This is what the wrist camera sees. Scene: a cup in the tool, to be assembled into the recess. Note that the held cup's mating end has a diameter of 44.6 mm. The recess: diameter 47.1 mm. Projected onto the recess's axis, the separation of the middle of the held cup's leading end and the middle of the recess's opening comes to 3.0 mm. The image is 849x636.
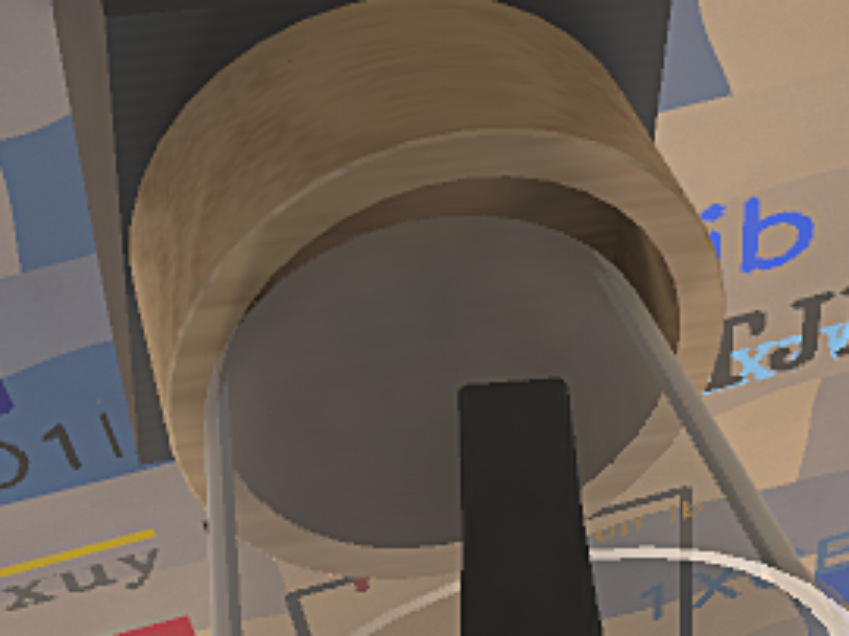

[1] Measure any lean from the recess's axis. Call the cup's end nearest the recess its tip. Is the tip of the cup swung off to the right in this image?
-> Yes.
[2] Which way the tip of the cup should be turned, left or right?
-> It should be turned to the left.
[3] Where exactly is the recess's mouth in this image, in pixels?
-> (454, 375)
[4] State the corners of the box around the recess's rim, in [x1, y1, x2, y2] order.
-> [218, 176, 679, 547]
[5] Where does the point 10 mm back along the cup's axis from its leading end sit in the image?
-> (455, 471)
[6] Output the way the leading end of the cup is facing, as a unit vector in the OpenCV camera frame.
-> [-0.20, -0.63, 0.75]
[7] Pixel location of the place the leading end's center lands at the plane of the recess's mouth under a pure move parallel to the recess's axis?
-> (426, 381)
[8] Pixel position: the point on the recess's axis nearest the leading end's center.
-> (462, 394)
